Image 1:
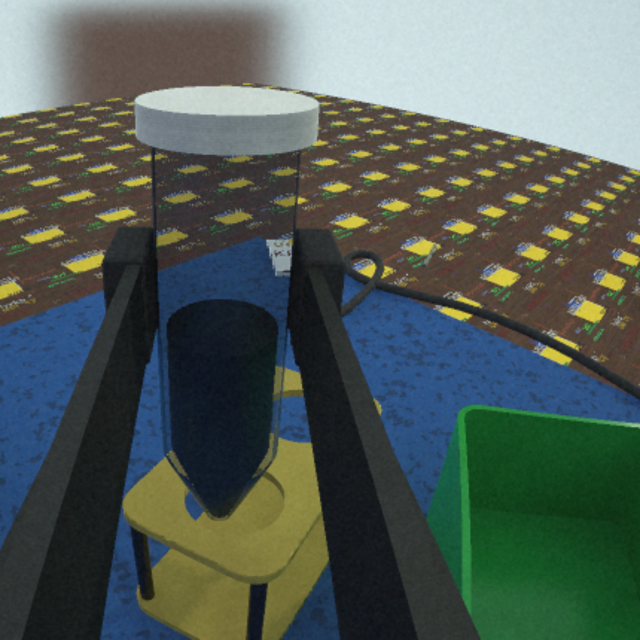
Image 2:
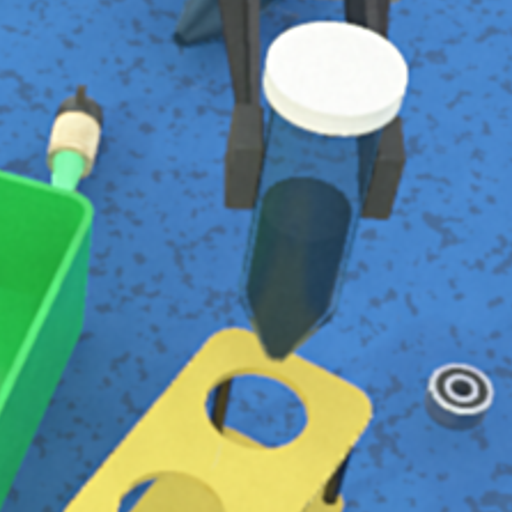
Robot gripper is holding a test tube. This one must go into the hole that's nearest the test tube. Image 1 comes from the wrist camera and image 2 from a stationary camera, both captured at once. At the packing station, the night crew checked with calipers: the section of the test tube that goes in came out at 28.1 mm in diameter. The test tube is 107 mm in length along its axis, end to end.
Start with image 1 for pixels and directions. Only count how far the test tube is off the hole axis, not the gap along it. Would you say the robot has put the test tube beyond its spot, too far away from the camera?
No

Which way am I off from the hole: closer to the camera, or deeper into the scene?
Closer to the camera.

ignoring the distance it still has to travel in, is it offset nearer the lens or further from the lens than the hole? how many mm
nearer the lens, 13.7 mm

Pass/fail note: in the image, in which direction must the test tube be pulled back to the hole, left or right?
Right
